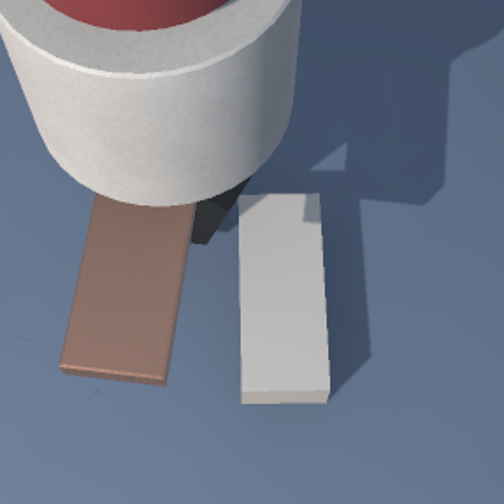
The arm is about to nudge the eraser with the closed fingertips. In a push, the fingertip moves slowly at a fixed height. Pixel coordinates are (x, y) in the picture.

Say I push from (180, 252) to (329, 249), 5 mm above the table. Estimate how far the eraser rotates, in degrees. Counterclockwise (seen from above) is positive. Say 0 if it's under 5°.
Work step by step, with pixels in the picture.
In the picture, it goes mostly right.
The center of mass is at (281, 296).
The push's line passes above the center of mass.
Pushing right, above the center of mass, turns it clockwise.
Answer: -55
